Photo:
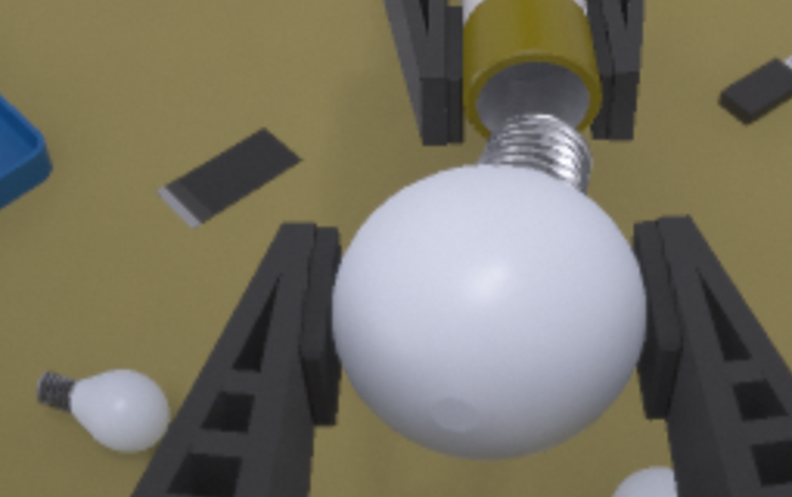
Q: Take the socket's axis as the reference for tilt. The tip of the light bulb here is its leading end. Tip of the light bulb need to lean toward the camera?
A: Yes

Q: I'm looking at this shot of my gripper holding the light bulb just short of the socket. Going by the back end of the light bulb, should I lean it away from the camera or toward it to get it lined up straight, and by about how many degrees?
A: Away from the camera, 14.2°

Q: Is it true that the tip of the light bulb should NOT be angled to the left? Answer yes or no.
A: no

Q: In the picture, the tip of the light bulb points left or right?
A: right
